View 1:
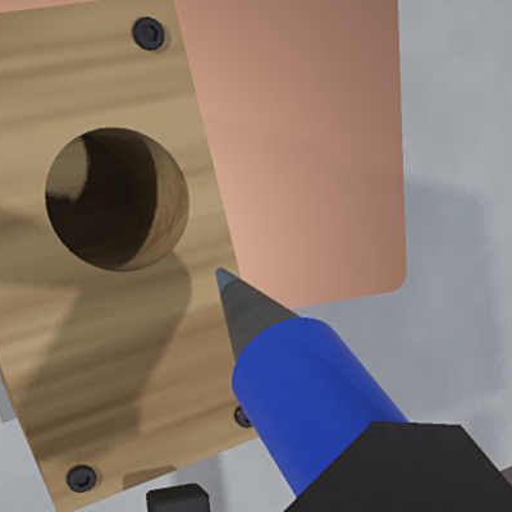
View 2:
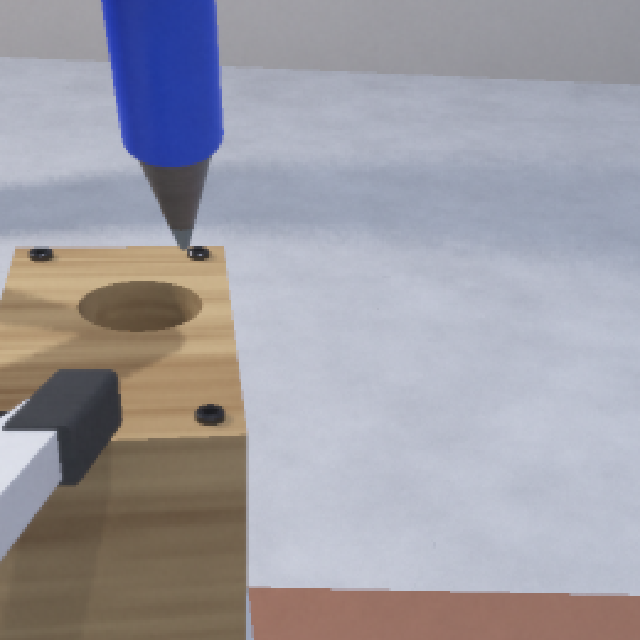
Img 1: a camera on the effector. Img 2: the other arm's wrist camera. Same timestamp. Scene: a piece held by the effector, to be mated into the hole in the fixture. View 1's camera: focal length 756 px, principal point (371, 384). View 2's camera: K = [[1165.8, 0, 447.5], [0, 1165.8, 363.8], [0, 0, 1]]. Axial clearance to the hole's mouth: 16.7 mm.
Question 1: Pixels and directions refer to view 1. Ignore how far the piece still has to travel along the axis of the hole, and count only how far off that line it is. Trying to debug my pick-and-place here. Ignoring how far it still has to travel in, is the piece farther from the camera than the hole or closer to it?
Farther
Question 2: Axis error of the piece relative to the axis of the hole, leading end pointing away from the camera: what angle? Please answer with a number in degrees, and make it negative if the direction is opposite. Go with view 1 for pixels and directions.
-9
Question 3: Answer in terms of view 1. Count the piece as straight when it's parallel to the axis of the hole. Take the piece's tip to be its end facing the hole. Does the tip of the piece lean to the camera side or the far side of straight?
It leans to the camera side, by 9°.
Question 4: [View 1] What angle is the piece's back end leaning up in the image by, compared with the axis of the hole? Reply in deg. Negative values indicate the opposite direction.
-21
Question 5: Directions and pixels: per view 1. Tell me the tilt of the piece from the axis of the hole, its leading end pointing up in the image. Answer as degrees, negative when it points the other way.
21
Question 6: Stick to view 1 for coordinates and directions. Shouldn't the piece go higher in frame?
Yes
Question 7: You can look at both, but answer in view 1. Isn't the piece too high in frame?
No
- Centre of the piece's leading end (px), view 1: (220, 272)
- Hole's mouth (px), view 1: (120, 201)
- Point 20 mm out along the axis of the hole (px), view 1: (154, 208)
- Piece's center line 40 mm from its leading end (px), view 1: (338, 438)
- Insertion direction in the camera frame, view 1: [-0.51, -0.25, 0.82]
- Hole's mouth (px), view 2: (141, 305)
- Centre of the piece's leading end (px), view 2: (184, 247)
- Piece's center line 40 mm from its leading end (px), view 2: (164, 57)
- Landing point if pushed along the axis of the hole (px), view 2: (186, 332)
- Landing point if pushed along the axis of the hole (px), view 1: (187, 259)
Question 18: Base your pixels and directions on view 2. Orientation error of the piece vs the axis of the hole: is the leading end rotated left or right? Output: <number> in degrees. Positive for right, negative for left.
4
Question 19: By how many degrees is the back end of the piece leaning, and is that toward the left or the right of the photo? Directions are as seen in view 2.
4°, toward the left.
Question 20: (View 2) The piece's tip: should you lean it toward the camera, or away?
toward
